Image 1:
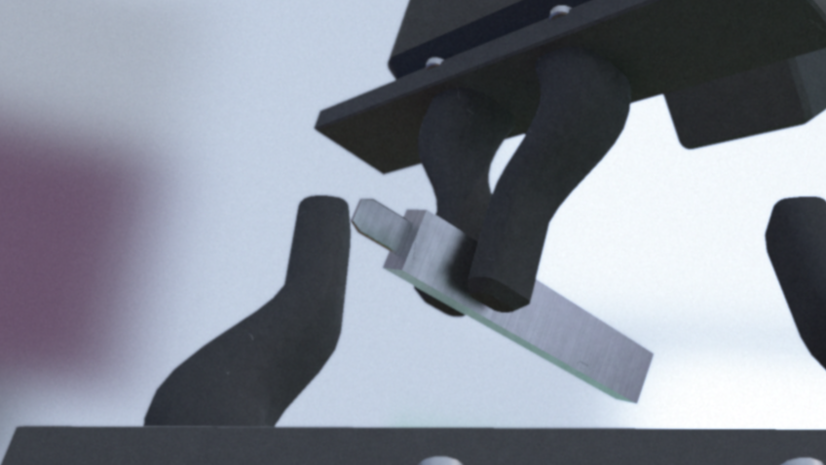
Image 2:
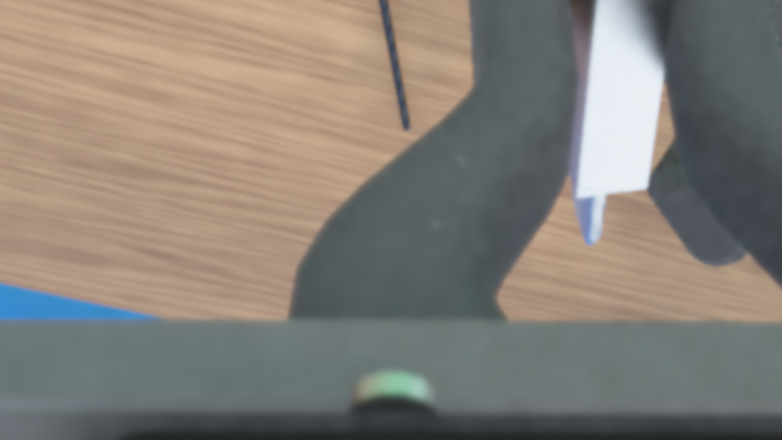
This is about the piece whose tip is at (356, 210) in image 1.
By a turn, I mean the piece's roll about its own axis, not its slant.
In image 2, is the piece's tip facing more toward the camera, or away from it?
away
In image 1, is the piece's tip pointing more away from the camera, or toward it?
toward
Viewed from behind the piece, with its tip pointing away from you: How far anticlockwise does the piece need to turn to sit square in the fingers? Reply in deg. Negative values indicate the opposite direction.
-10
